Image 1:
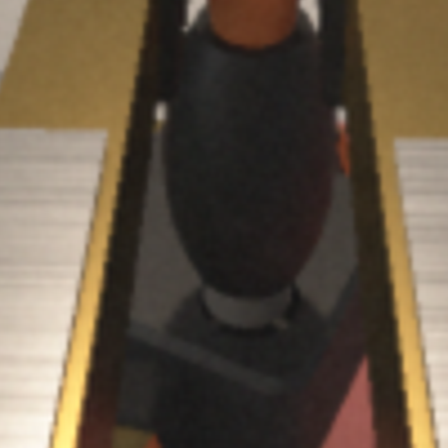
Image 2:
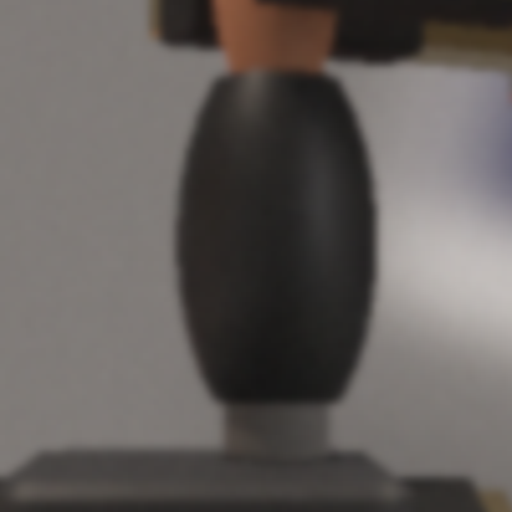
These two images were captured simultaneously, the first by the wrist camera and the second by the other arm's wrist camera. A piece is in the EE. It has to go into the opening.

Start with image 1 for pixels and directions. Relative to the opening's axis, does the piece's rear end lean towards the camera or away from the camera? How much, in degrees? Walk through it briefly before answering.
Tip at (247, 292)
30 mm back along its center line: (251, 78)
If it were straight, that would be at (251, 78)
The difference has a component of 0.1 px away from the camera
At about 5.53 px/mm, that's 0.1 / 5.53 = 0.0 mm
Its rear end leans asin(0.0 / 30) = 0° that way
Answer: 0°
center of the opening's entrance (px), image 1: (249, 296)
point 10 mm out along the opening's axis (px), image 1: (251, 227)
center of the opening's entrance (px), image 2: (279, 457)
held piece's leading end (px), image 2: (277, 455)
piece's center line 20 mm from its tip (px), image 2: (276, 254)
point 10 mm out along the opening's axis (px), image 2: (278, 356)
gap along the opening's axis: 0.2 mm
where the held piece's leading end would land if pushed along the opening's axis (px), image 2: (277, 457)
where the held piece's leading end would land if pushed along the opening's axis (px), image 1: (247, 293)
